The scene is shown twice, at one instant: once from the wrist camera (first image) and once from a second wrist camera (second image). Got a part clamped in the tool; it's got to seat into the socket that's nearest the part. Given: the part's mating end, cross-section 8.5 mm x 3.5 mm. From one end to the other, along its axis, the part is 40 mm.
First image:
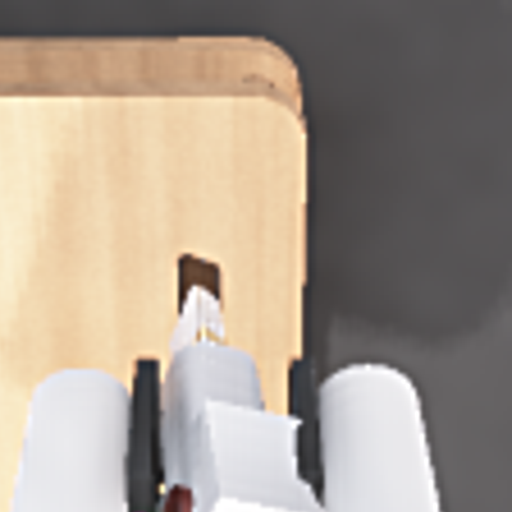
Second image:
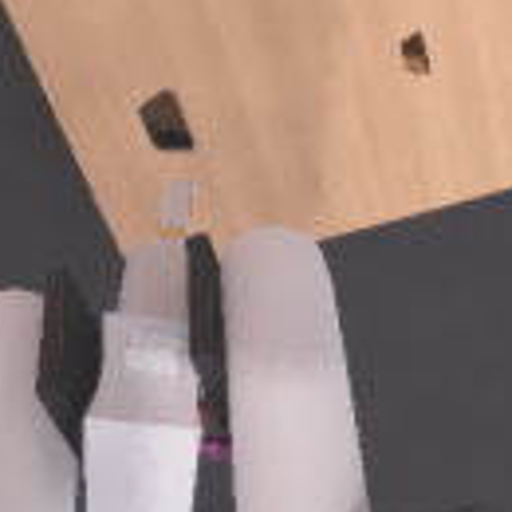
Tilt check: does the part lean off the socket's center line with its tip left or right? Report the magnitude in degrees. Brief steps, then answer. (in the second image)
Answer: Tip at (178, 204)
30 mm back along its center line: (150, 402)
If it were straight, that would be at (184, 401)
The difference has a component of 33.4 px left
At about 10.19 px/mm, that's 33.4 / 10.19 = 3.3 mm
Its tail end leans asin(3.3 / 30) = 6° that way, so its tip points right
Answer: Right, 6 deg

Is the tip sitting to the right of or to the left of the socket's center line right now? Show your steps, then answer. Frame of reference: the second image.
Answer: Tip at (178, 204), socket at (165, 124)
Gap along the axis ≈ 11.1 mm
Pushed straight in, it lands at (176, 147)
Its miss has a component of 10.7 px right
Scale that way ≈ 8.03 px/mm
Offset = 10.7 / 8.03 = 1.3 mm
Answer: Right

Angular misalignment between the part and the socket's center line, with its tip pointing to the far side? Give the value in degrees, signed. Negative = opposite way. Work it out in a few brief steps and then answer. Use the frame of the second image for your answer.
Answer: Tip at (178, 204)
30 mm back along its center line: (150, 402)
If it were straight, that would be at (184, 401)
The difference has a component of 2.2 px to the far side
At about 6.38 px/mm, that's 2.2 / 6.38 = 0.3 mm
Its tail end leans asin(0.3 / 30) = 1° that way, so its tip points to the near side
Answer: -1

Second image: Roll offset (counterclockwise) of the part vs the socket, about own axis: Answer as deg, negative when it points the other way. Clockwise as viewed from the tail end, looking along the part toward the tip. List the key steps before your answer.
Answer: Across its tip, its midline runs from (163, 203) to (193, 206)
Matched to the socket, that would run from (164, 207) to (192, 202)
So it's rolled about 21° clockwise
Answer: -21

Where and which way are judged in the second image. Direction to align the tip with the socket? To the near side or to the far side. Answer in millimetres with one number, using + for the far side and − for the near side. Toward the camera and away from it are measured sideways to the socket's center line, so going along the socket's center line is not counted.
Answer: -3.6

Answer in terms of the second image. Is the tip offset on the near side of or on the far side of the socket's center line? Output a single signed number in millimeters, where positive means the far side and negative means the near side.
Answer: 3.6
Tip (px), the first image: (195, 316)
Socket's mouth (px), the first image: (199, 289)
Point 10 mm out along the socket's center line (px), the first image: (198, 339)
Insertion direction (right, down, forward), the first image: [-0.02, -0.54, 0.84]
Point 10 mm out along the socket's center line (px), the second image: (166, 175)
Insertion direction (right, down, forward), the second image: [-0.01, -0.53, 0.85]
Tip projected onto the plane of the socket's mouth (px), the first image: (197, 262)

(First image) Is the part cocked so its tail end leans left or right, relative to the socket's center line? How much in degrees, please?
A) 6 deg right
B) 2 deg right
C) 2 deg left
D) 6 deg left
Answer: A

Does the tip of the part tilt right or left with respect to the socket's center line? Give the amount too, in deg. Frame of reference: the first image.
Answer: Left, 6 deg
